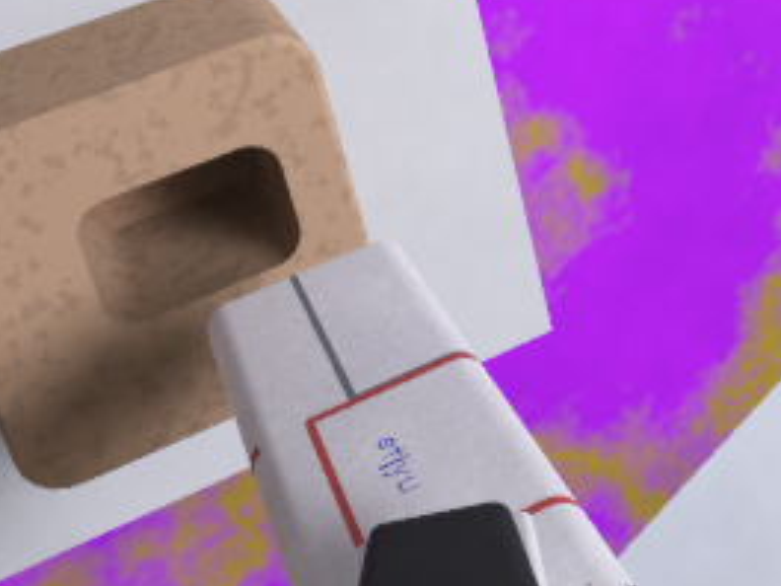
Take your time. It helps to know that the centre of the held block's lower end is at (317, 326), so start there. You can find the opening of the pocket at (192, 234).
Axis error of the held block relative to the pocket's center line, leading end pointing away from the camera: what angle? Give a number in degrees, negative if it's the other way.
0
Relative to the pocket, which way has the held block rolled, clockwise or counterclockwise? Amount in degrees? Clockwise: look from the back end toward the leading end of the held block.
0 degrees
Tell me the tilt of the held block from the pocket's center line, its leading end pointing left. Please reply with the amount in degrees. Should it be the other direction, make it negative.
0
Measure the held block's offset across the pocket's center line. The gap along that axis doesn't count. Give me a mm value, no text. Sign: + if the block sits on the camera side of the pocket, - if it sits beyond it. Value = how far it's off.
-6.2
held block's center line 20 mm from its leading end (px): (365, 423)
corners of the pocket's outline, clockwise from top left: (67, 213), (272, 135), (308, 254), (112, 334)
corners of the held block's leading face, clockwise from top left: (200, 314), (397, 232), (426, 338), (237, 422)
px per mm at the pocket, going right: 6.9
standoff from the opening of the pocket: 24.6 mm
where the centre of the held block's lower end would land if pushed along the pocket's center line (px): (273, 236)
